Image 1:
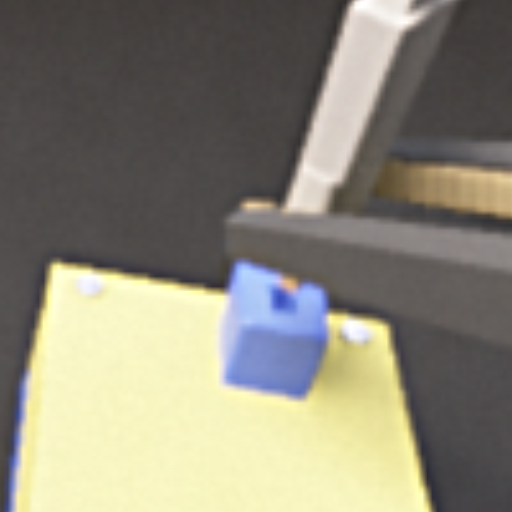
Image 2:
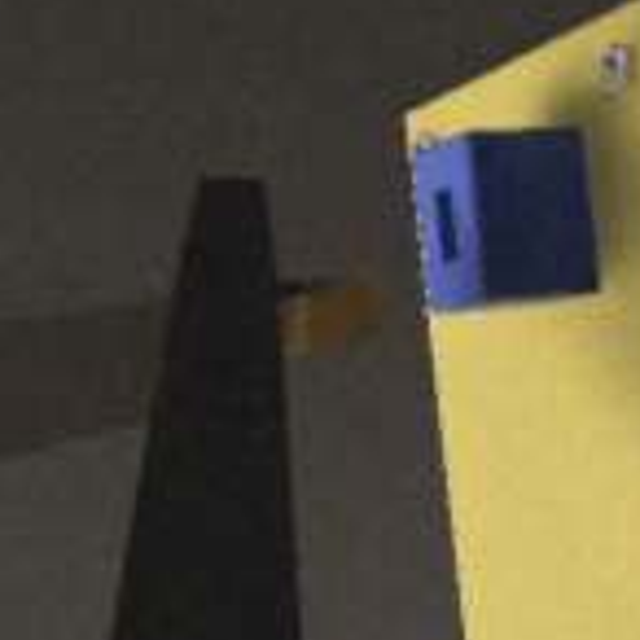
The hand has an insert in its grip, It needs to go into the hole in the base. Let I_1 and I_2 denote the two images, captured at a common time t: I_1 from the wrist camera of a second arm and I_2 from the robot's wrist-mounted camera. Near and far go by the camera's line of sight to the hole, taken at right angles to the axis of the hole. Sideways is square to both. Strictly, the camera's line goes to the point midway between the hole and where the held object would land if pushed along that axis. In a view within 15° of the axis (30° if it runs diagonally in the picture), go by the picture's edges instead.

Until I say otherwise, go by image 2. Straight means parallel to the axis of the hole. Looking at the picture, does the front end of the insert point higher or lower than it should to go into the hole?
higher

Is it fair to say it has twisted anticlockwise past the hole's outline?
No

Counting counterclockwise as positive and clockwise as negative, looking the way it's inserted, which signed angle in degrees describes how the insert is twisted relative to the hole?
-35°

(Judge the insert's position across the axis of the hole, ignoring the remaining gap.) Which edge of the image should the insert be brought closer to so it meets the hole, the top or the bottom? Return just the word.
top

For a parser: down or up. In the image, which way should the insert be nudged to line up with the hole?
up
